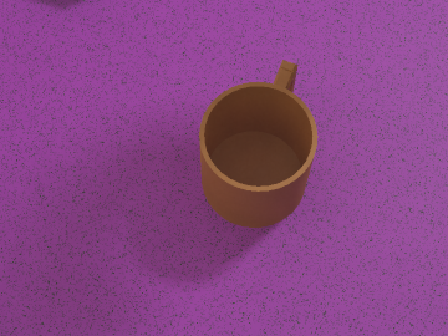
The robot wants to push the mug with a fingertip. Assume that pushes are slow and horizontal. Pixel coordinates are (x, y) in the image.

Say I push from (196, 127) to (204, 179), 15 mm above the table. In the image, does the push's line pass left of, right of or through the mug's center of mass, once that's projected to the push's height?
Left of it

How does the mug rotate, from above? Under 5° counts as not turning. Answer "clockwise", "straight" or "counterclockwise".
counterclockwise
